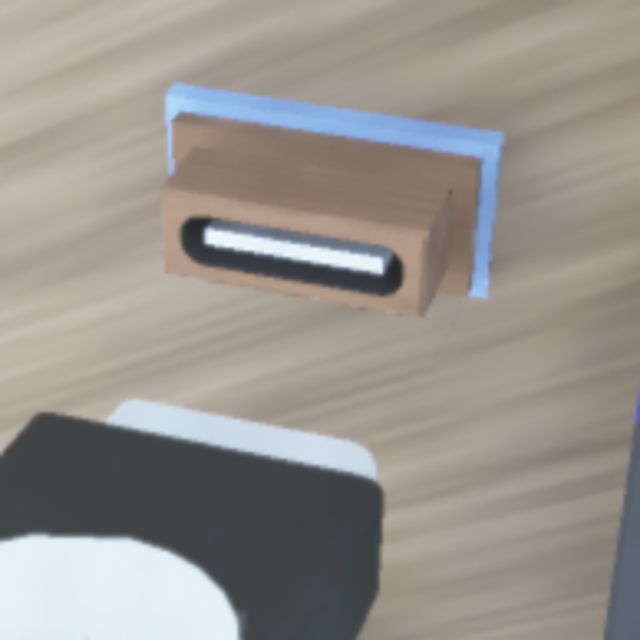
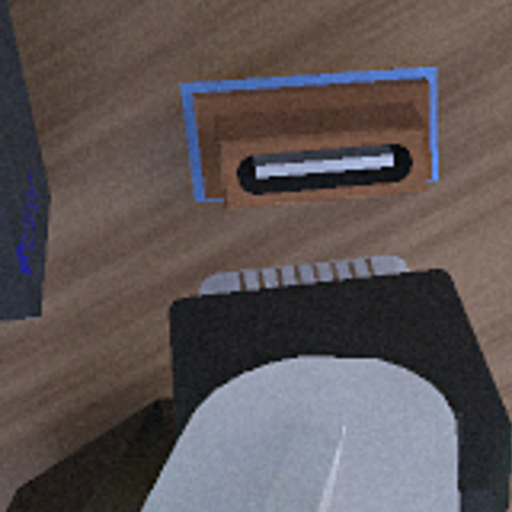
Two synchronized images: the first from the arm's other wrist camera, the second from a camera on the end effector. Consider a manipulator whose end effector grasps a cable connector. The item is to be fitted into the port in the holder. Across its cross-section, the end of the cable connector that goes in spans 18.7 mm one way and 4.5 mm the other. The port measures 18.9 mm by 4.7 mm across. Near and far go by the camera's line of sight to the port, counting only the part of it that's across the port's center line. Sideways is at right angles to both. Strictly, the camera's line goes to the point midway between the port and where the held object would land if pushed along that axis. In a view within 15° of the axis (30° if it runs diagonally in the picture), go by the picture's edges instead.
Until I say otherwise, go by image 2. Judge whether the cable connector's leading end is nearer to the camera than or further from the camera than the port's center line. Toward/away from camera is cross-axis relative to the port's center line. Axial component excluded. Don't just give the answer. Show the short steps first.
Image 2: tip at (305, 283), port at (326, 169)
Image 1: tip at (244, 446), port at (290, 255)
Let g be the gap along the axis, d the offset away from image 2's camera, and s the offset to the right in image 2
s ≈ -4.8 mm
In image 2 it looks 9.4 mm out along the axis: 0.41 g + 0.91 d + 0.04 s = 9.4
In image 1 it looks 12.5 mm out along the axis: 0.57 g - 0.65 d + 0.5 s = 12.5
Solving: g = 25.2 mm, d = -0.8 mm
Final answer: Nearer
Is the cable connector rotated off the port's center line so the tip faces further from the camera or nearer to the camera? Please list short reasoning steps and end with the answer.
Tip at (305, 283)
10 mm back along its center line: (320, 346)
If it were straight, that would be at (318, 339)
The difference has a component of 7.0 px further from the camera
At about 10.09 px/mm, that's 7.0 / 10.09 = 0.7 mm
Its tail end leans asin(0.7 / 10) = 4° that way, so its tip points nearer to the camera
Final answer: Nearer
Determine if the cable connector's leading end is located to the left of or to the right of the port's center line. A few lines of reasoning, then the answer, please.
Tip at (305, 283), port at (326, 169)
Gap along the axis ≈ 25.3 mm
Pushed straight in, it lands at (280, 173)
Its miss has a component of 45.3 px to the left
Scale that way ≈ 9.36 px/mm
Offset = 45.3 / 9.36 = 4.8 mm
Final answer: Left
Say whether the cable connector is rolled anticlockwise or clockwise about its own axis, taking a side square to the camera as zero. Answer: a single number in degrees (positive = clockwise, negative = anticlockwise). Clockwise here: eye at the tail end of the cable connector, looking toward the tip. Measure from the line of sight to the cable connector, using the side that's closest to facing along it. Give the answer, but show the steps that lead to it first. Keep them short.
Across its tip, its midline runs from (200, 295) to (407, 272)
Square to the camera, that would run from (202, 306) to (406, 261)
So it's rolled about 7° clockwise
Final answer: +7
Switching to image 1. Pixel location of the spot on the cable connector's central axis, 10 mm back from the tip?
(190, 527)
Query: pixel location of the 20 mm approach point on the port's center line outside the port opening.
(203, 391)
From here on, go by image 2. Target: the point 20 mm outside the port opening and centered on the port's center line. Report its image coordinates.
(351, 251)
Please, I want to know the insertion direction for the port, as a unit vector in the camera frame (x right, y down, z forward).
[-0.28, -0.48, 0.83]
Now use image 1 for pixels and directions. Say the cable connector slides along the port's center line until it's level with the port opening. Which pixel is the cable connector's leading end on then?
(349, 265)
